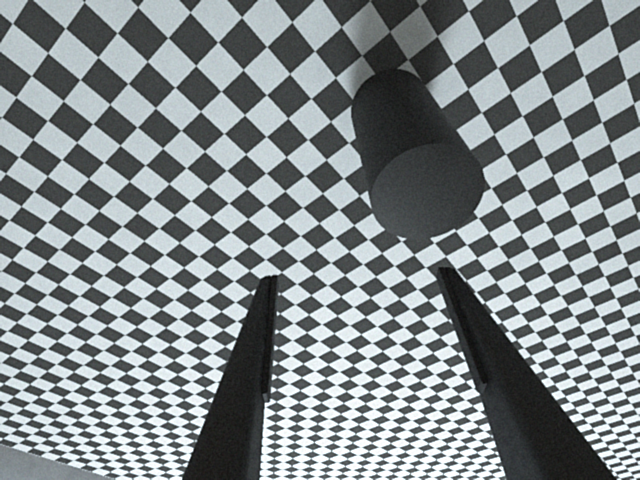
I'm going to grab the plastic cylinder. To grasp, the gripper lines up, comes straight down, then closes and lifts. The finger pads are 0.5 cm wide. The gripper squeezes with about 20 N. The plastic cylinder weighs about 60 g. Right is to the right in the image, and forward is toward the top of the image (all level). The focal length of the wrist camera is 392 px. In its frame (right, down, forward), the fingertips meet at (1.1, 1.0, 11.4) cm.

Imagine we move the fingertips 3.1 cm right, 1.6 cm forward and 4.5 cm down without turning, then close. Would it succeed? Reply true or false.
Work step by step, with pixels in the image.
Open fingertips: (371, 156) and (501, 150)
Their height above the table: 4.6 cm
Way in: a finger hits the plastic cylinder at (380, 187).
Answer: false

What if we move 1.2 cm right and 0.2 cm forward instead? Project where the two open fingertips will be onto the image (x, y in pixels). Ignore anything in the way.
(318, 273) and (478, 265)

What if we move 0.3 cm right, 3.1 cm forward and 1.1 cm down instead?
(282, 164) and (458, 156)
